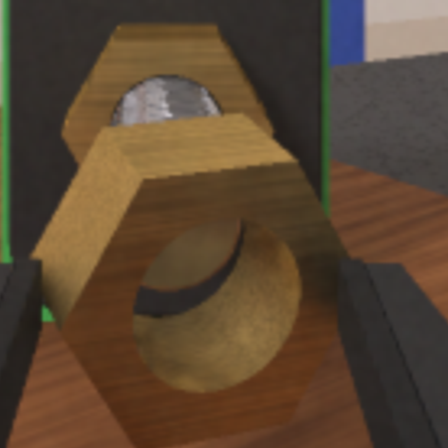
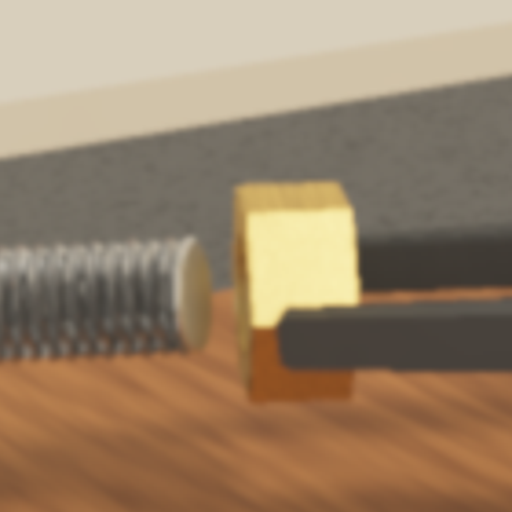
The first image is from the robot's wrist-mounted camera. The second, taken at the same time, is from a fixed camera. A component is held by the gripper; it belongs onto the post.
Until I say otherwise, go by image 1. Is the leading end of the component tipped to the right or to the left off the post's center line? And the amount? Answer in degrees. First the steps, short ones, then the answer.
Leading end at (170,240)
10 mm back along its center line: (204,286)
If it were straight, that would be at (171,278)
The difference has a component of 33.3 px to the right
At about 10.69 px/mm, that's 33.3 / 10.69 = 3.1 mm
Its tail end leans asin(3.1 / 10) = 18° that way, so its leading end points to the left
Answer: 18° left

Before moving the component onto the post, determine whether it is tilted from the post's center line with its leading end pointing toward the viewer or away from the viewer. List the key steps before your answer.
Leading end at (170,240)
10 mm back along its center line: (204,286)
If it were straight, that would be at (171,278)
The difference has a component of 11.6 px away from the viewer
At about 10.69 px/mm, that's 11.6 / 10.69 = 1.1 mm
Its tail end leans asin(1.1 / 10) = 6° that way, so its leading end points toward the viewer
Answer: toward
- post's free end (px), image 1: (169,220)
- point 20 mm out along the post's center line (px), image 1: (171,296)
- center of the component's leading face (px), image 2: (241,294)
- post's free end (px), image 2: (197,296)
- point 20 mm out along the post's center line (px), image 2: (346,289)
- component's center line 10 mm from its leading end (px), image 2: (317,291)
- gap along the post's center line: 5.9 mm
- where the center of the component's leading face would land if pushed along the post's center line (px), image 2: (197,296)
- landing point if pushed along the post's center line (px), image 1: (170,220)
